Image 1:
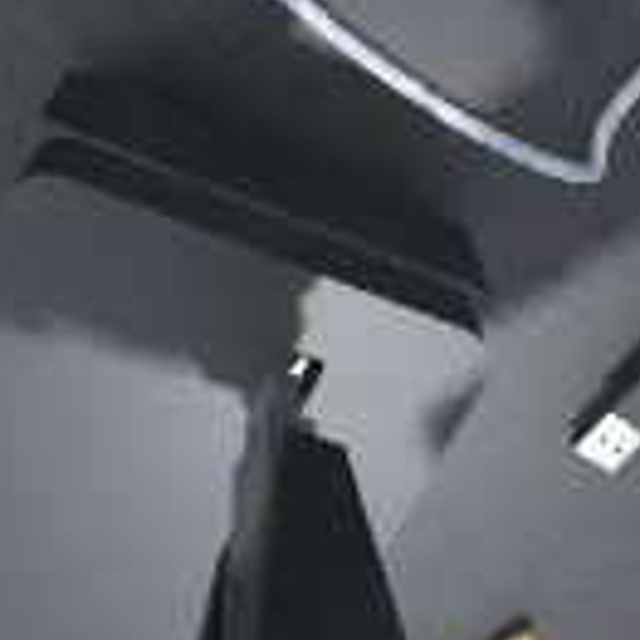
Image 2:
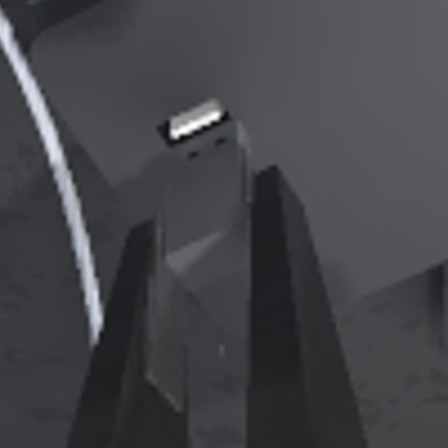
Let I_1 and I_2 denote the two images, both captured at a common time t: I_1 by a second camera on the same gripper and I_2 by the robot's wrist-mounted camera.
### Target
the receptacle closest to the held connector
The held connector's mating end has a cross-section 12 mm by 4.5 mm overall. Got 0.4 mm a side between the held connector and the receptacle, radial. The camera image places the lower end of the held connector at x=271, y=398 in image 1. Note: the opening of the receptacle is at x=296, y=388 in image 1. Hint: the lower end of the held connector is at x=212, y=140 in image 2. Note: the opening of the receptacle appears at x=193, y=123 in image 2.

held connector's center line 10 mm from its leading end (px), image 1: x=272, y=438
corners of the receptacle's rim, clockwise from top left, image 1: x=297, y=351, x=327, y=362, x=295, y=423, x=265, y=413
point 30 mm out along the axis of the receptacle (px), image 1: x=300, y=505
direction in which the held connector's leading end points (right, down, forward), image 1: [-0.04, -0.46, 0.89]
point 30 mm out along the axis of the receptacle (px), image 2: x=190, y=231
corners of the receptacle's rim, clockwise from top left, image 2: x=154, y=126, x=217, y=97, x=231, y=119, x=169, y=148
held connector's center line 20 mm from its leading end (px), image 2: x=216, y=204
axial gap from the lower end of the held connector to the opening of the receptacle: 2 mm
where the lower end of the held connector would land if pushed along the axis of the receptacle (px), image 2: x=212, y=133
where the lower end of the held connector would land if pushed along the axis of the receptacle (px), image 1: x=271, y=390

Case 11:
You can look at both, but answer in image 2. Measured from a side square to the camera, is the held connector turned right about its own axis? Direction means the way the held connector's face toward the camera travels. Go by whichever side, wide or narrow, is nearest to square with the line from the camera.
no

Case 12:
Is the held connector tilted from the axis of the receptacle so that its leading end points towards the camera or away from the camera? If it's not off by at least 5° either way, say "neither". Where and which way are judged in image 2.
neither

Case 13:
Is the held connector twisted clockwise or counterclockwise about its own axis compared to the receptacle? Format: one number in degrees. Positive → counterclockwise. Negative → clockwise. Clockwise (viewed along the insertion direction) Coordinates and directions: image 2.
0.4

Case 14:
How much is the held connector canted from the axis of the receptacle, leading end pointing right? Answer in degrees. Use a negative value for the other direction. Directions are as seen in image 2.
-1.3

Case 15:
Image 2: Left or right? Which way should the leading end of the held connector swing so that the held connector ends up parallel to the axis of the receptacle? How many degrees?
1.3° right

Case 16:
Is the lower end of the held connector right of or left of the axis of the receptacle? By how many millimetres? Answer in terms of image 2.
3 mm right

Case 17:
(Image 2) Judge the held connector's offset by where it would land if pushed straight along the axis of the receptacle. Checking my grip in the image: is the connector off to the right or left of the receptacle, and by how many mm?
Right, 3 mm
